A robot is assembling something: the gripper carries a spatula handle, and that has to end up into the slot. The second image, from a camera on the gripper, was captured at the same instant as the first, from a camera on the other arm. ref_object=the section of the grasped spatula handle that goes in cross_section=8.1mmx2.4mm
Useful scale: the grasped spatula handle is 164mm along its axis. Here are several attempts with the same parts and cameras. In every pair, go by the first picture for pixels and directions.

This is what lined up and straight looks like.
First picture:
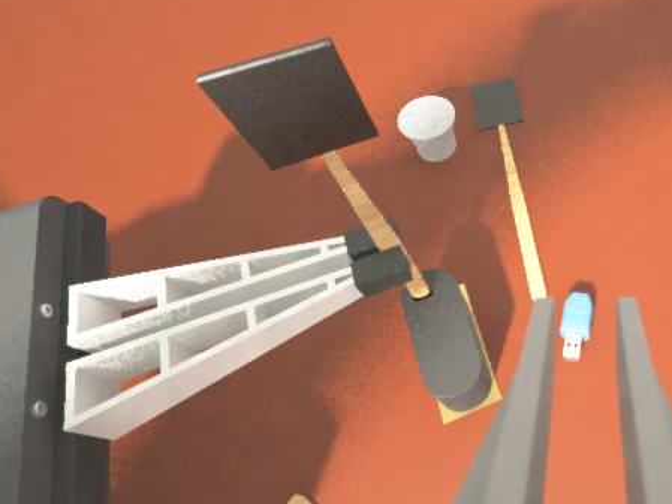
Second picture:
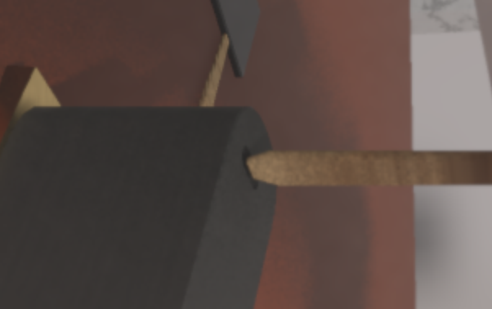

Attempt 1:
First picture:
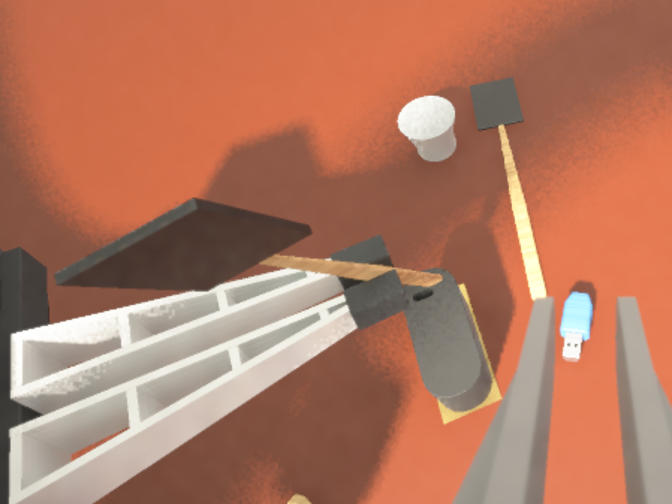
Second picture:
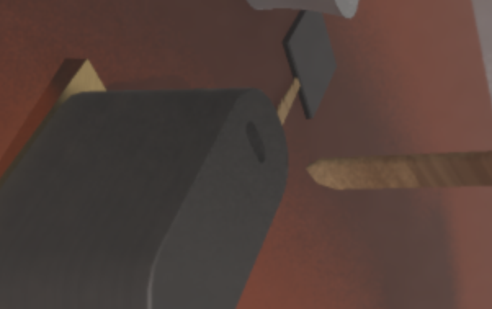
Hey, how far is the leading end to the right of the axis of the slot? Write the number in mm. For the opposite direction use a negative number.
8.0
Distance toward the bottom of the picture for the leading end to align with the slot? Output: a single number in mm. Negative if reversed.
3.3
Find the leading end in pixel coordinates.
[437, 281]

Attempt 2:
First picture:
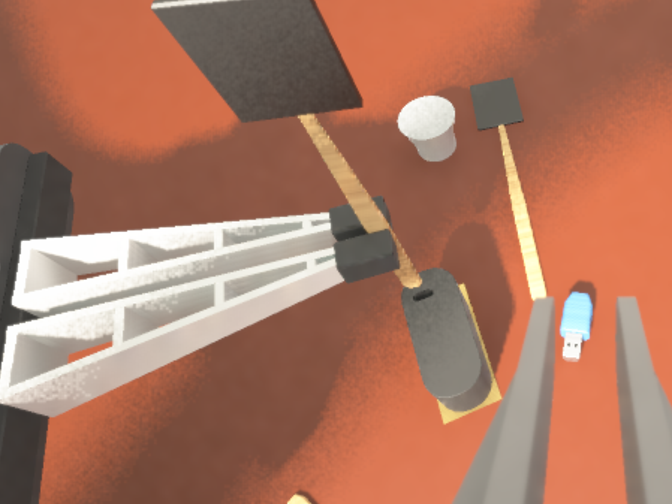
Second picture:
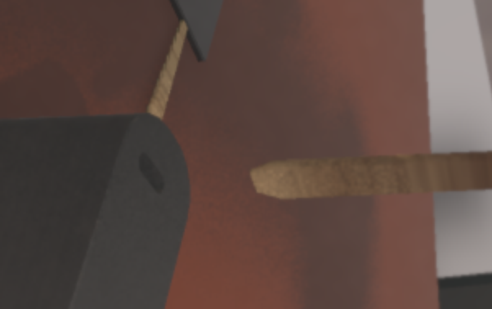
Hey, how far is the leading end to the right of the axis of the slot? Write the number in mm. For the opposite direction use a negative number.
0.9
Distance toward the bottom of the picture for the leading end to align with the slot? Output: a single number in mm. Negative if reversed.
-2.5
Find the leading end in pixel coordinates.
[414, 285]

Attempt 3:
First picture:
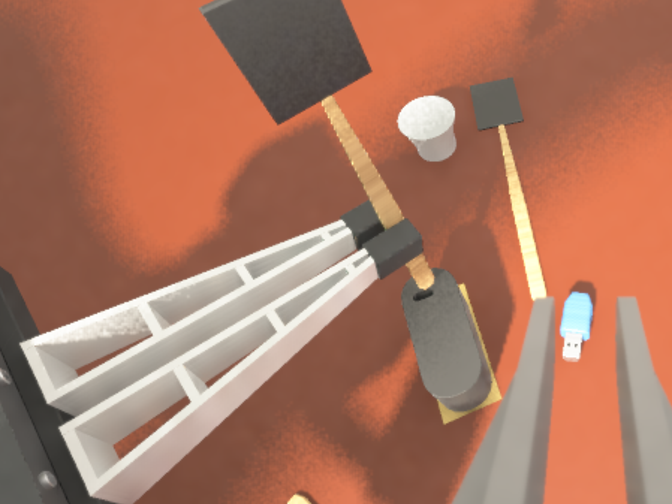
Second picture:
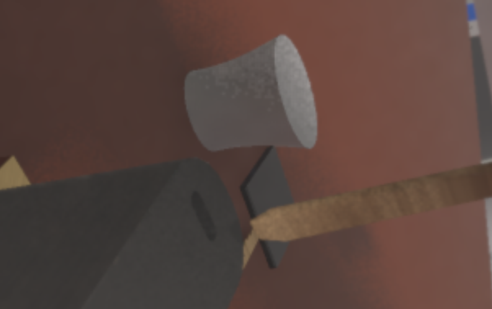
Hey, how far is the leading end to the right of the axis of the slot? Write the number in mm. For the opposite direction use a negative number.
3.9
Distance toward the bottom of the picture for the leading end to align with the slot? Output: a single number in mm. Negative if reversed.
1.7
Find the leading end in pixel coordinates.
[428, 285]

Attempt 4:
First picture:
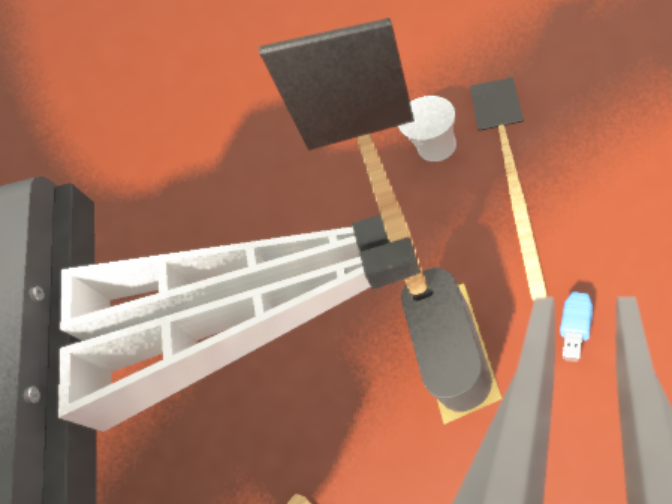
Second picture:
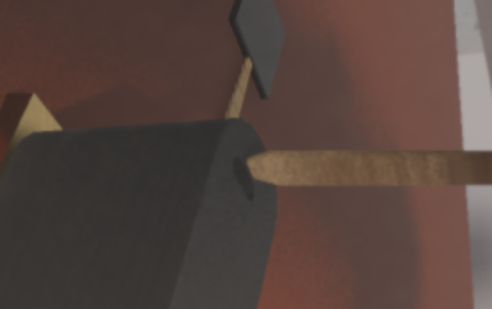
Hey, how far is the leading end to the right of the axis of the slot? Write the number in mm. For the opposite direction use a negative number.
-1.5
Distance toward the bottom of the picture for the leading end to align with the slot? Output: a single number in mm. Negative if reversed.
1.0
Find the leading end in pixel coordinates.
[419, 291]
